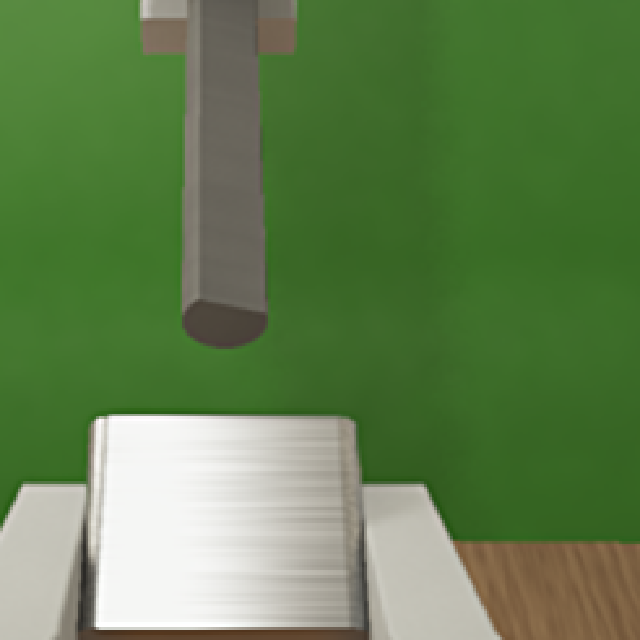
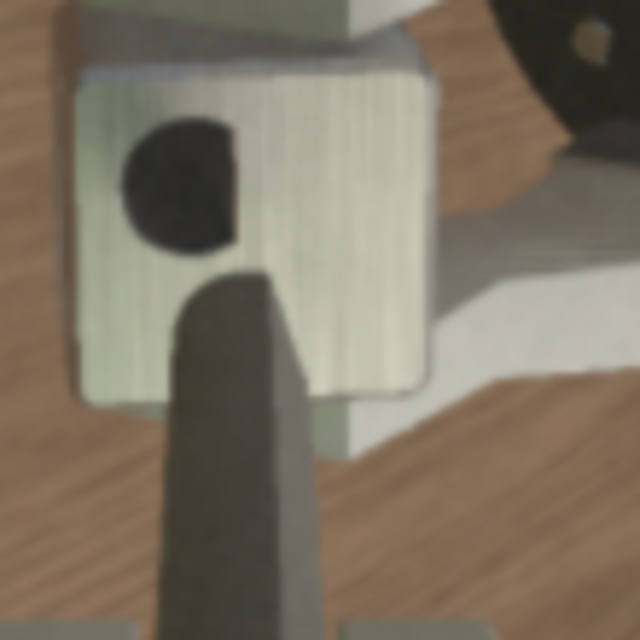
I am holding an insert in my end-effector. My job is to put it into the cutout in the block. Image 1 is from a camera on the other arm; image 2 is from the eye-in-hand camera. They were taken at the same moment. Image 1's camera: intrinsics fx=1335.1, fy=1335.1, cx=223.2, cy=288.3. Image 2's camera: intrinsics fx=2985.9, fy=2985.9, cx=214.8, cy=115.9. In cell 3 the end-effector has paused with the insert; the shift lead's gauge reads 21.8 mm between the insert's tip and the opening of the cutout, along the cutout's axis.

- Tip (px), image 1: x=224, y=321
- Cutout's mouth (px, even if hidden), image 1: x=261, y=494
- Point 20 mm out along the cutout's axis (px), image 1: x=258, y=342
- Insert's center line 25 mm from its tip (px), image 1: x=223, y=175
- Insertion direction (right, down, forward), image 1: [0.00, 0.81, -0.58]
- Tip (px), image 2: x=247, y=342
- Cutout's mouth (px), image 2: x=192, y=188
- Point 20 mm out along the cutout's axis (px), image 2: x=218, y=276
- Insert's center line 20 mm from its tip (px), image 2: x=249, y=460
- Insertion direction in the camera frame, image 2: [-0.09, -0.27, 0.96]
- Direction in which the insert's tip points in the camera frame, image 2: [0.01, -0.28, 0.96]
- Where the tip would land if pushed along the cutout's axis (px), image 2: x=217, y=239
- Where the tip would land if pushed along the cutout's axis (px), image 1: x=225, y=486

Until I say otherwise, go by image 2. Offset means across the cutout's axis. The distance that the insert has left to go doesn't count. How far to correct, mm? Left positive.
0.7 mm

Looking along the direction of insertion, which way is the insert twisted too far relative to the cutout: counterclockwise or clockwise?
counterclockwise

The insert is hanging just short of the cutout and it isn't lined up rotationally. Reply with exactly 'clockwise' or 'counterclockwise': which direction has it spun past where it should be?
counterclockwise

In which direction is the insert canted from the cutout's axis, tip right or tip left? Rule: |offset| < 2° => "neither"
Right

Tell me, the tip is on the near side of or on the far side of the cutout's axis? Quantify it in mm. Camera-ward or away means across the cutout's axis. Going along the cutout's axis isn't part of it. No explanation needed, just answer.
4.4 mm to the far side

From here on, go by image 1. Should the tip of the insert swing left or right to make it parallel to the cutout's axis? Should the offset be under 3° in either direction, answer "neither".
neither
